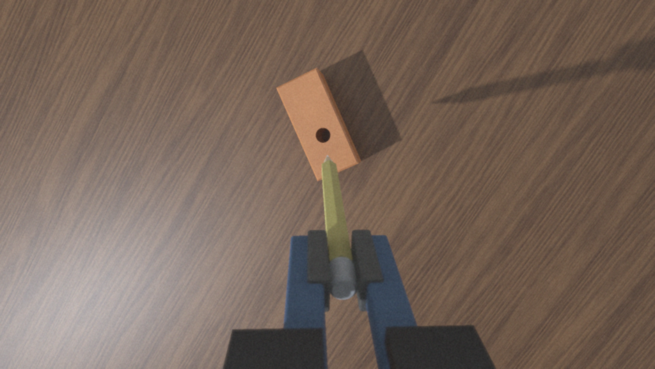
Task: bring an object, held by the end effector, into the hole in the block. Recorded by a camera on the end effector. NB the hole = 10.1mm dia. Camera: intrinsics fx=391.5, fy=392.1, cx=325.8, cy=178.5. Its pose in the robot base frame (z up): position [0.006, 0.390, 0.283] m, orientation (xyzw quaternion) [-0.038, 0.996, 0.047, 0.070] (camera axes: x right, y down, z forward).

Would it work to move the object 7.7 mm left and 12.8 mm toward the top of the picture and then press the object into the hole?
Not yet. Swing the object's rear end 10° left and 18° toward the top of the picture, pivoting on its leading end. Then make that move, and push it straight in.

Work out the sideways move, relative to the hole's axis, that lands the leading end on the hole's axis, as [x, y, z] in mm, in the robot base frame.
[8.6, -12.3, 0.0]

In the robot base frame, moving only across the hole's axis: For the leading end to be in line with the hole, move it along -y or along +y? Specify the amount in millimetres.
-y, 12.3 mm

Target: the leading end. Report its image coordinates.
[327, 156]

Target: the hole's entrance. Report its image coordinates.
[323, 135]

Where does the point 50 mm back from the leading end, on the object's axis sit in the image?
[331, 192]

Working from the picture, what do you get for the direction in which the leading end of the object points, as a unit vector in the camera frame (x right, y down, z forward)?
[-0.04, -0.39, 0.92]

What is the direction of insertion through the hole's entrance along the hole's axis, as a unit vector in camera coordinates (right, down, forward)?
[0.14, -0.09, 0.99]

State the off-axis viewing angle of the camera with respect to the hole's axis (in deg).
9°

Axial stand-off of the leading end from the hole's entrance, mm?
Unclear from nearly end-on: probably 13 to 41 mm. A look from the side would help.

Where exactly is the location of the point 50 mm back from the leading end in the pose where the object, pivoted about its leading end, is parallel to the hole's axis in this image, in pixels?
[312, 159]

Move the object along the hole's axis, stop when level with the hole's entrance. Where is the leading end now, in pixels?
[334, 154]
